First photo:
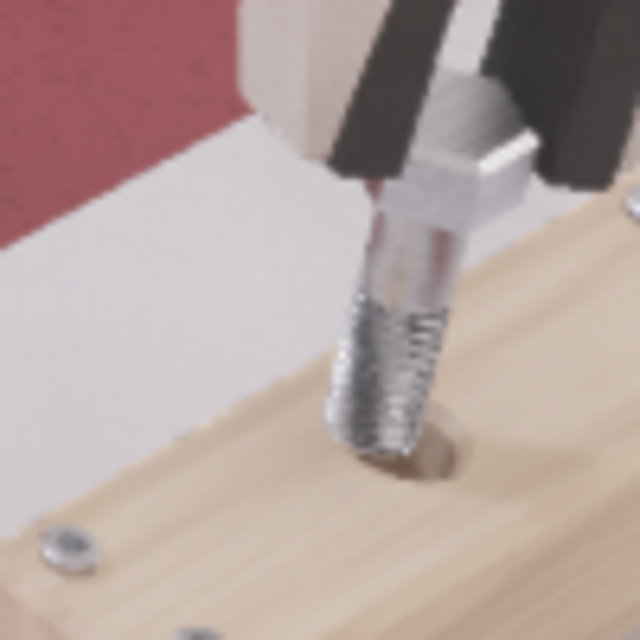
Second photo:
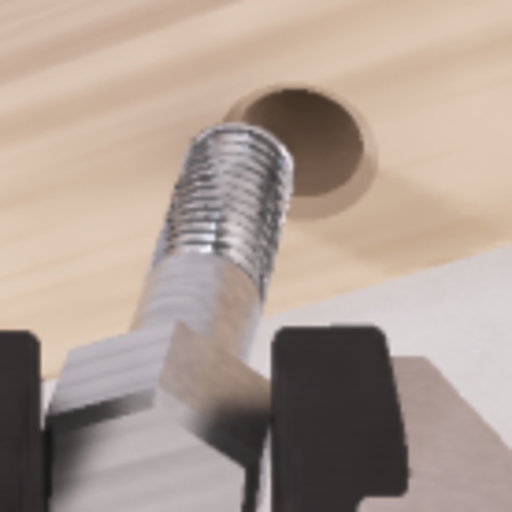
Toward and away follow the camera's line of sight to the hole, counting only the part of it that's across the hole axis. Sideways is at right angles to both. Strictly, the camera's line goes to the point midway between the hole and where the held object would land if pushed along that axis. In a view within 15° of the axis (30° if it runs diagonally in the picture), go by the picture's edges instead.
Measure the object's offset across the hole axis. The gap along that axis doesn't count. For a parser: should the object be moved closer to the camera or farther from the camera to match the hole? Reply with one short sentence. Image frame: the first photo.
It should be moved farther from the camera.

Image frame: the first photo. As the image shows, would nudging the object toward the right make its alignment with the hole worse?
No
